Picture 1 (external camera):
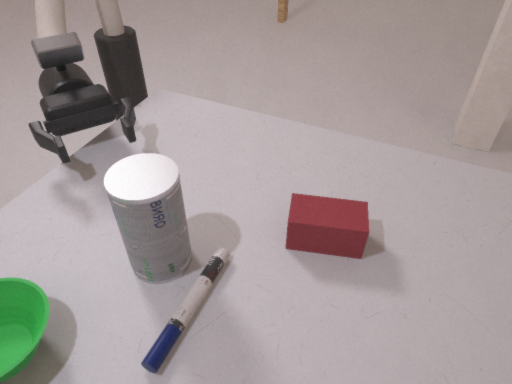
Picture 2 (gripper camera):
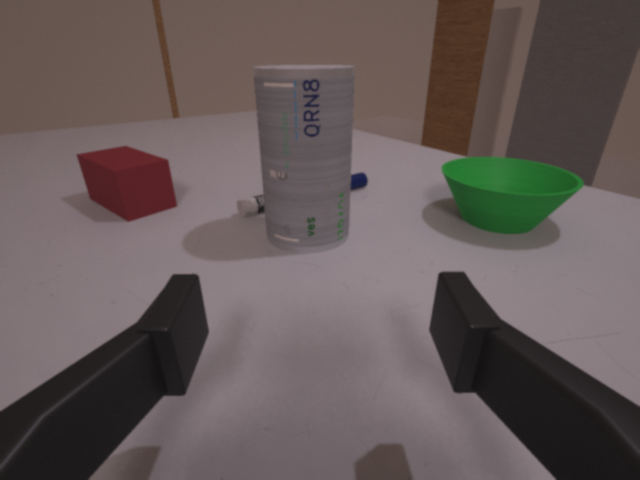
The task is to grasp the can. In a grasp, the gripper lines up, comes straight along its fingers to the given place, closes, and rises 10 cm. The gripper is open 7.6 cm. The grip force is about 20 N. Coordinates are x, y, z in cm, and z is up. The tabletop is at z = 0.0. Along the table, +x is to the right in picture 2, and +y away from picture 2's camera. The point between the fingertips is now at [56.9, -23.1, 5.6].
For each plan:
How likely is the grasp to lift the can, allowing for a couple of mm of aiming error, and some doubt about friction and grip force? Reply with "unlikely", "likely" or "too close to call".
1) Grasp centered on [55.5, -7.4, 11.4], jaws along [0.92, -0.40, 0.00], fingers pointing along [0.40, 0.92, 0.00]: too close to call
